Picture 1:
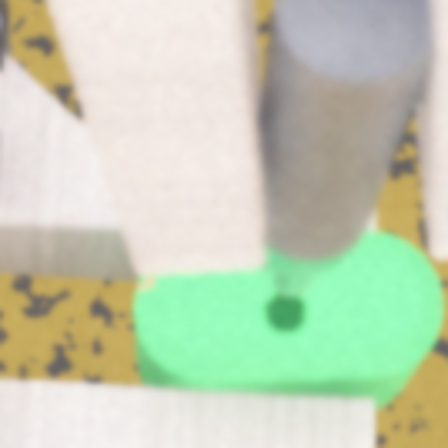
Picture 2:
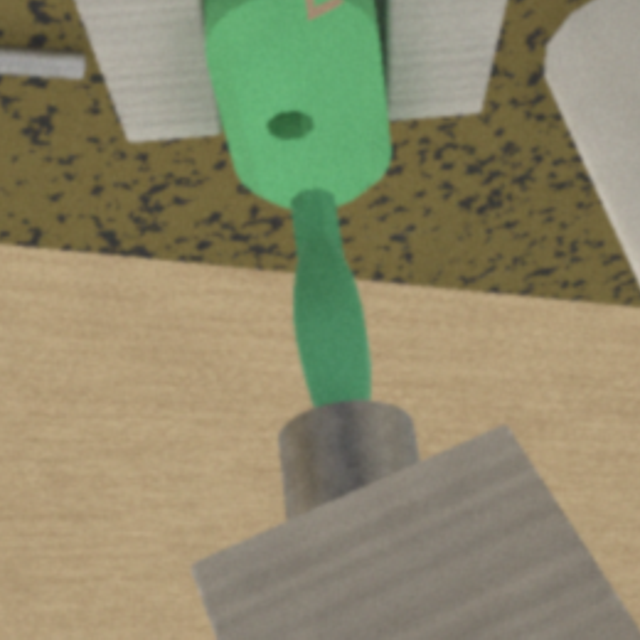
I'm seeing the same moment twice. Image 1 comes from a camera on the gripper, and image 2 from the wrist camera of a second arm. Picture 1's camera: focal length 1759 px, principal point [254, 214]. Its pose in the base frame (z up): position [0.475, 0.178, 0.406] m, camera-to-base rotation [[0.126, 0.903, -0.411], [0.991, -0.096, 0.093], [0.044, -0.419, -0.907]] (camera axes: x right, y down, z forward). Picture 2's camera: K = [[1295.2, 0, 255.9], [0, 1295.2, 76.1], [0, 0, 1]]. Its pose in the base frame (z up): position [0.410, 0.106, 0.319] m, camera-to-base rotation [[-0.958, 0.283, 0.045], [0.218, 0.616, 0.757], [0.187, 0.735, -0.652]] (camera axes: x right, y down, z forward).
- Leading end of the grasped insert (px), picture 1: [291, 277]
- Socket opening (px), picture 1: [285, 312]
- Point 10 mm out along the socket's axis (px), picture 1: [293, 287]
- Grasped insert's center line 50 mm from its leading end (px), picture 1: [346, 55]
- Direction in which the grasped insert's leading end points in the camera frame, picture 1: [-0.05, 0.33, 0.94]
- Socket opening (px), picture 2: [290, 125]
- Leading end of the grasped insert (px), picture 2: [312, 201]
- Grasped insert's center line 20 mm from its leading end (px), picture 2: [344, 422]
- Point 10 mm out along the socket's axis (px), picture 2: [298, 220]
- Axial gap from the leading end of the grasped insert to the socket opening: 8.3 mm
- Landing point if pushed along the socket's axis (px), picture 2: [305, 123]
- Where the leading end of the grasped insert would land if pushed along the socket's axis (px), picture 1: [284, 298]

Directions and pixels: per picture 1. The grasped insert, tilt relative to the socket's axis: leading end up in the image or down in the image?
Down

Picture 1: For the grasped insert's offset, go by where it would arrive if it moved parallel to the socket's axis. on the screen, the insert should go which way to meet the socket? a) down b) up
a

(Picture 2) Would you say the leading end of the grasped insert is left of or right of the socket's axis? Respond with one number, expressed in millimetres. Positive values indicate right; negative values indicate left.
+1.4
